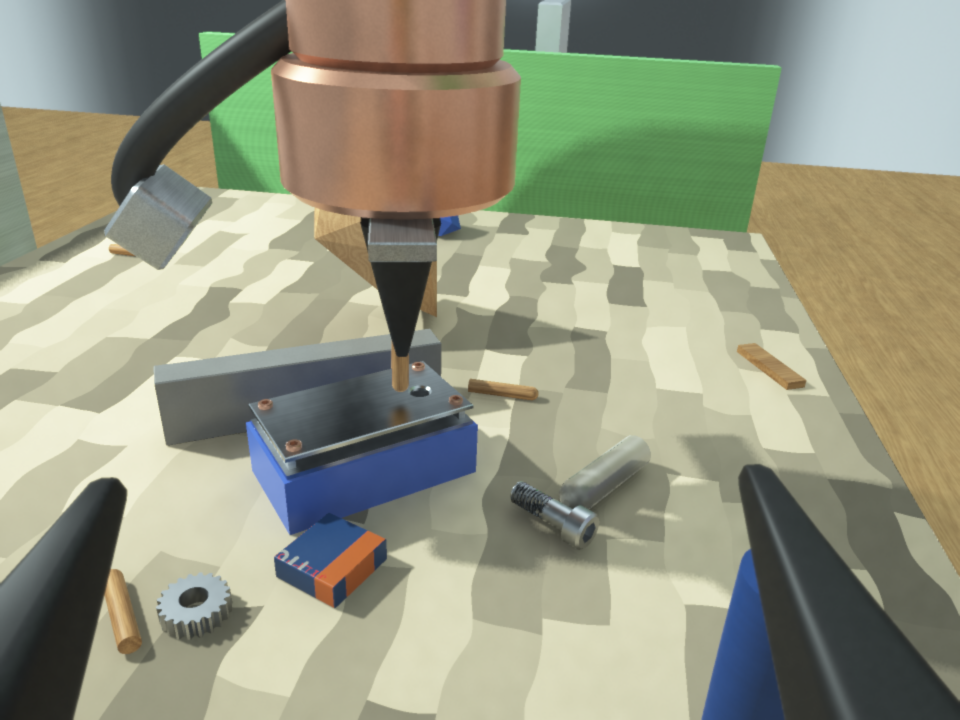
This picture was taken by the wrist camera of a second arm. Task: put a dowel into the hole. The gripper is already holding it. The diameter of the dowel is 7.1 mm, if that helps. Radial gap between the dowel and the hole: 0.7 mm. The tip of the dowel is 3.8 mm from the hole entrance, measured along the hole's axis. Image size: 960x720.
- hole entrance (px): (419, 391)
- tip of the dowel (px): (400, 390)
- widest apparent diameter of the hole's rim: 19 px
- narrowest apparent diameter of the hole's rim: 10 px
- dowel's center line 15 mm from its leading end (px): (400, 359)
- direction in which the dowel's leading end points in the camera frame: [-0.05, 0.87, 0.49]
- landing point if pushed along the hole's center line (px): (400, 398)
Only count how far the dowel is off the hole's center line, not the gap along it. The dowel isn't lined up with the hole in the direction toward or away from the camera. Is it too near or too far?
Too near
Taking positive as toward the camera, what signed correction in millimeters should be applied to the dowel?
-6.1 mm
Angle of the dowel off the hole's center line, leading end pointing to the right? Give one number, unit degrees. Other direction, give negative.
0
